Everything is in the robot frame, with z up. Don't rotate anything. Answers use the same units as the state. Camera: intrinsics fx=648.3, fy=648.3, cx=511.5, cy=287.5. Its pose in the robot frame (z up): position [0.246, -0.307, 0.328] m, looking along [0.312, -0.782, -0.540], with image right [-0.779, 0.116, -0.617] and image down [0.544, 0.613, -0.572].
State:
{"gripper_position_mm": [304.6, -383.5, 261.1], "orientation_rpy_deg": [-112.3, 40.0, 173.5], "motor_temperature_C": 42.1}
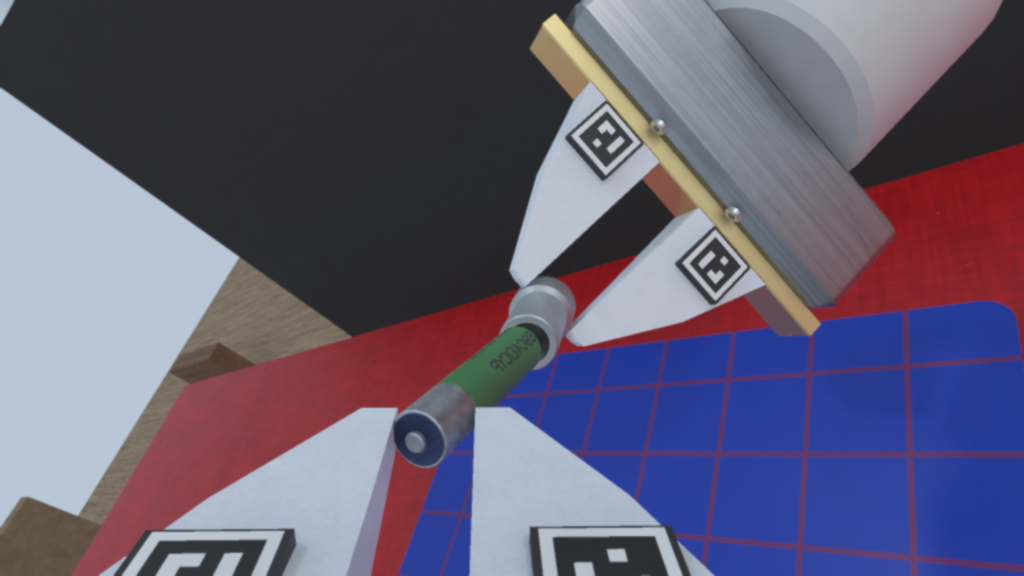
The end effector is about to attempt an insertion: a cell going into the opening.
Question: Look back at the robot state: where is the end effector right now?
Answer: [304.6, -383.5, 261.1]
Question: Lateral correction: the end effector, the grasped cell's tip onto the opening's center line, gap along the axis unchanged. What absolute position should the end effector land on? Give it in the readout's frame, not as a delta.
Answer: [308.9, -381.7, 257.6]
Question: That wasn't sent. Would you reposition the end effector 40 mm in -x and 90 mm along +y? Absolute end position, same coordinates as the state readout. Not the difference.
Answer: [264.6, -293.5, 261.1]
